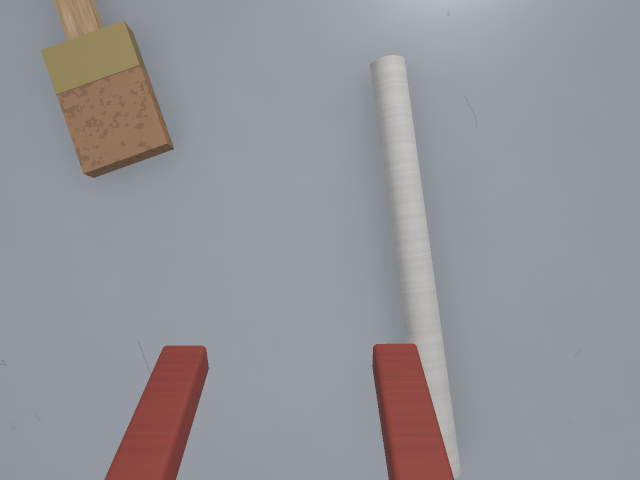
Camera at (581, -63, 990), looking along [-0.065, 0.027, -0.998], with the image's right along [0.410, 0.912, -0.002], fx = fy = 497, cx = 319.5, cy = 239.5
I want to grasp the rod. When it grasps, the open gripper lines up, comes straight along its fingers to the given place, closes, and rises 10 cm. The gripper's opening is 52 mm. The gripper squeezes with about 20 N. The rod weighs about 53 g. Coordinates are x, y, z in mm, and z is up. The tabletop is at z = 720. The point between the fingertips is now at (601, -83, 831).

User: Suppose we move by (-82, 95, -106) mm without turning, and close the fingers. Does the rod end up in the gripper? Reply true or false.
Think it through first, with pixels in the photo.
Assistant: Open fingertips: (352, 113) and (448, 112)
Their height above the table: 5 mm
Way in: clear.
The fingers overlap it by 18 mm from their tips.
Width at the pads: 18 mm
Once gripped, the pads press on it about 5° from head-on.
Weight: about 53 g
Center of mass: (413, 261)
The pads can hold that.
Answer: true

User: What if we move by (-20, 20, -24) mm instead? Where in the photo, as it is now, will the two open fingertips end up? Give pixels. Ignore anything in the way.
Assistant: (252, 274) and (393, 273)

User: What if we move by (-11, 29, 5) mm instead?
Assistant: (275, 288) and (444, 286)
